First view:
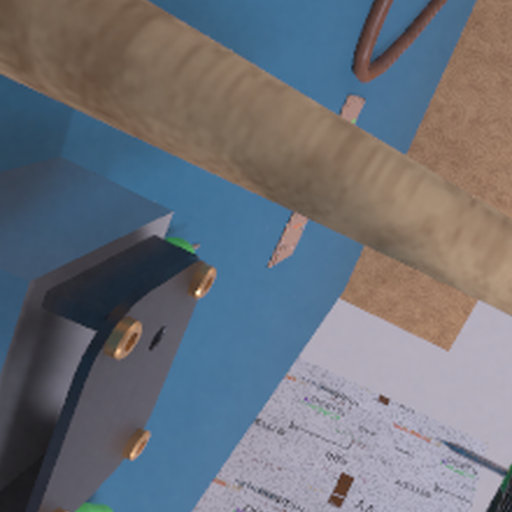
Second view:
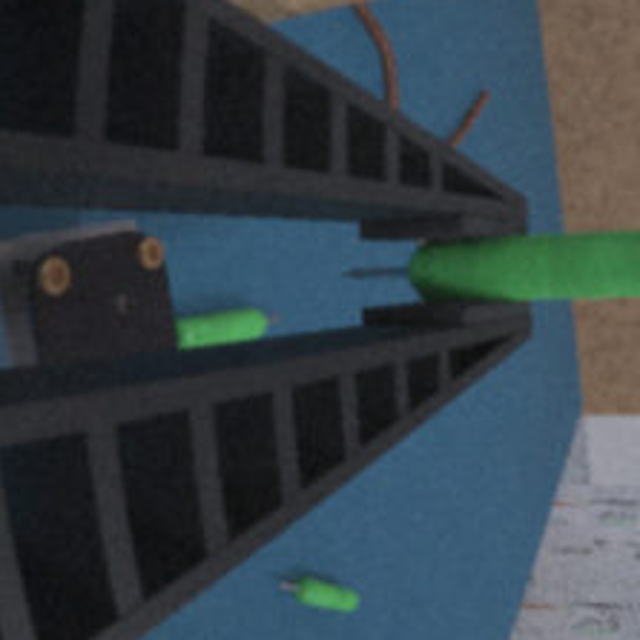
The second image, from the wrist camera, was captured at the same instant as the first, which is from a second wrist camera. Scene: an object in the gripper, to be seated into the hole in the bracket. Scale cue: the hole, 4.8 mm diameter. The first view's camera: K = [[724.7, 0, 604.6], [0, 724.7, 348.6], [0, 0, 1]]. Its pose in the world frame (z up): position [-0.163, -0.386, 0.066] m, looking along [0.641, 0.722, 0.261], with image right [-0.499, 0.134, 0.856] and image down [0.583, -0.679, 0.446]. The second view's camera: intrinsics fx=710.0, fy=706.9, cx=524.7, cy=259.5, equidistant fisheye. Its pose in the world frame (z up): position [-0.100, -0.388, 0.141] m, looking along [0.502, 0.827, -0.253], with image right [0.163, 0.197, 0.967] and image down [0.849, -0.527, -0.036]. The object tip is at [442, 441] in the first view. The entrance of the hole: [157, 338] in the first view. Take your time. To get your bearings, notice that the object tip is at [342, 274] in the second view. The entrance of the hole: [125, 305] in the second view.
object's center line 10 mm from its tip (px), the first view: [487, 464]
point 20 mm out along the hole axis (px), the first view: [266, 386]
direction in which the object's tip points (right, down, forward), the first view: [-0.87, -0.47, -0.14]
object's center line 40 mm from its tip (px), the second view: [576, 265]
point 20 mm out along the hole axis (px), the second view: [195, 304]
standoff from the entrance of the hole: 53 mm
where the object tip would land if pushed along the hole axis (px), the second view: [120, 281]
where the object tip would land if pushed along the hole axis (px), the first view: [165, 316]
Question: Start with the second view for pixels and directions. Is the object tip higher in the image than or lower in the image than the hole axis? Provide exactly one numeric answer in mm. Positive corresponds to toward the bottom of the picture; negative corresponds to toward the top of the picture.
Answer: -5
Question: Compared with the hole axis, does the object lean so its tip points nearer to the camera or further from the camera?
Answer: further
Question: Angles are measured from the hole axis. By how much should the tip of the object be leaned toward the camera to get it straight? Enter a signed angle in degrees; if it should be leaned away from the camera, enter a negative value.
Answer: 7°
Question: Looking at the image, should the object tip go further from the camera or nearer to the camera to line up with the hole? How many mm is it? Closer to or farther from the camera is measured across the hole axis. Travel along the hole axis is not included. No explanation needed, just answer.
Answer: further, 1 mm
